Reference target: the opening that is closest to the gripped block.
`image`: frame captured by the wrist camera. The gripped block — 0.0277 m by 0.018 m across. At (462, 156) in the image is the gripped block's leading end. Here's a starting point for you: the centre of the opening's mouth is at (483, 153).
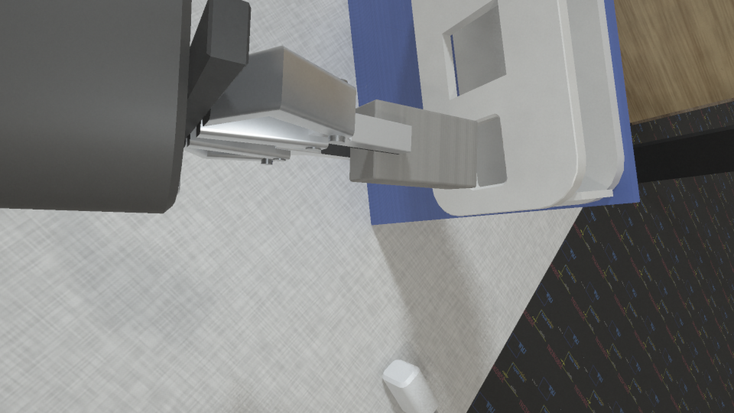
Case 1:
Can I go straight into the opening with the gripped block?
No. Swing the gripped block's rear end 6° down in the image, pivoting on its tip. Turn it 5° counterclockwise, as seen from its rear end. Move the gripped block 1.5 mm up in the image and 3.9 mm away from the camera. Then push it straight in.
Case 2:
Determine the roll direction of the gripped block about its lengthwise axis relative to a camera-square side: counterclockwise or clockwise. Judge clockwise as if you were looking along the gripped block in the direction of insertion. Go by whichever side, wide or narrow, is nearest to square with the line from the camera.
Counterclockwise
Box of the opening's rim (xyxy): [463, 115, 505, 188]
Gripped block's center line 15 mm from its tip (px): (435, 152)
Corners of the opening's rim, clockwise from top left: (463, 127), (497, 115), (505, 182), (470, 188)
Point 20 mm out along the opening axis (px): (452, 153)
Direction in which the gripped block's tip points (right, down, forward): [0.85, 0.03, 0.52]
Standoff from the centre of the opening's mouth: 17.9 mm
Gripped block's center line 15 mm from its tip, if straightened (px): (436, 156)
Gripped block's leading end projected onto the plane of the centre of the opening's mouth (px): (489, 156)
